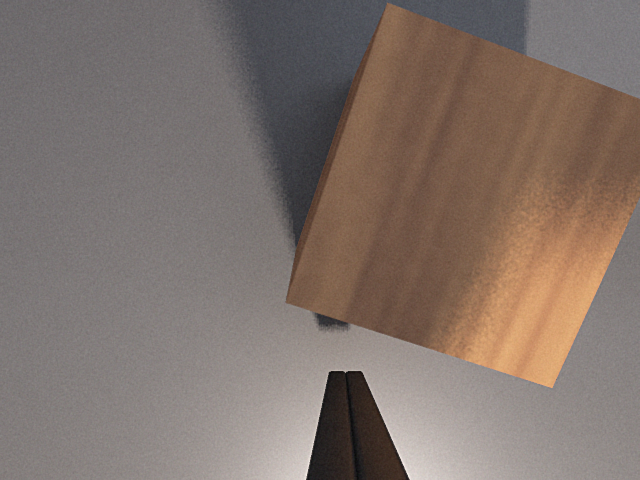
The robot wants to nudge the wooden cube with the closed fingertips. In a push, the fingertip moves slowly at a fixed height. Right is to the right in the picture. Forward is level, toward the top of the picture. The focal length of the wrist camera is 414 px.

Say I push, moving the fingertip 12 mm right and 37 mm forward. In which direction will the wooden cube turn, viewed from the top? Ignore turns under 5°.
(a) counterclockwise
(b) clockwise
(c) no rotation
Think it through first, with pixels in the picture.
The push goes from (344, 383) to (390, 261).
In the picture, it goes mostly up.
The center of mass is at (432, 200). Projected to the push's height, it's at (415, 196).
The push's line passes through the center of mass.
Pushing up, through the center of mass, slides it with almost no turn.
Answer: c

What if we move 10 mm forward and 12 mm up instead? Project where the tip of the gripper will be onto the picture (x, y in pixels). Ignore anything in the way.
(348, 372)
